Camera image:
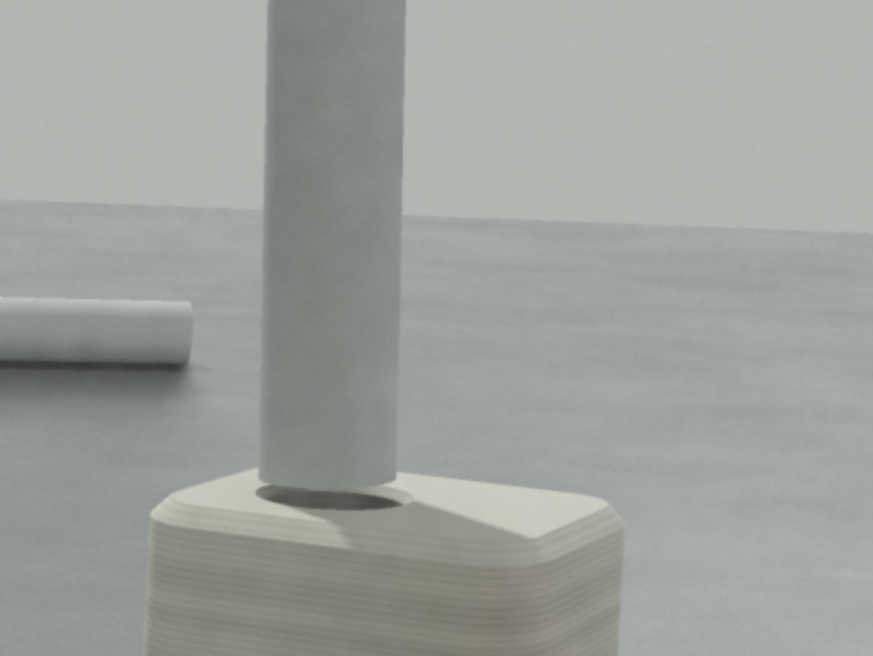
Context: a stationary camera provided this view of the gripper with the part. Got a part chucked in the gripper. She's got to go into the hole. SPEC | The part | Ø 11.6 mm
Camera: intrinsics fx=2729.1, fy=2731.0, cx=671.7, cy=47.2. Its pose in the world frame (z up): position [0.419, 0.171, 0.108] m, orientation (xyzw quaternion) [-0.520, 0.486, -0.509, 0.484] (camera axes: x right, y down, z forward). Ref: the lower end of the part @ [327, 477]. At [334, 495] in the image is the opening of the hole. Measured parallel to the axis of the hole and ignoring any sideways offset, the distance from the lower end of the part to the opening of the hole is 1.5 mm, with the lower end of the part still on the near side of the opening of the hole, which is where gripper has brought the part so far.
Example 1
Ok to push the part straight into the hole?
Not yet. Swing the part's tail end 2° to the right, pivoting on its tip. Move the part 1 mm to the right. Then guide it straight in.

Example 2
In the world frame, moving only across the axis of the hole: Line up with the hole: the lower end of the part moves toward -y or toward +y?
-y

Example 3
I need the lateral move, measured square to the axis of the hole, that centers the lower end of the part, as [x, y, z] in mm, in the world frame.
[0.3, -0.7, 0.0]

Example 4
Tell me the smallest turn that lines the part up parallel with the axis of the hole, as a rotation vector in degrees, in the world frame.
[2, -1, 0]
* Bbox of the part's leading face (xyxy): [258, 467, 396, 488]
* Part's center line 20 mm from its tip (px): [332, 239]
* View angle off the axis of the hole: 80°
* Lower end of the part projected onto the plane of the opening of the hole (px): [326, 495]
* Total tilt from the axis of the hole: 2°
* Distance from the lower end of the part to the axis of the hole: 1 mm
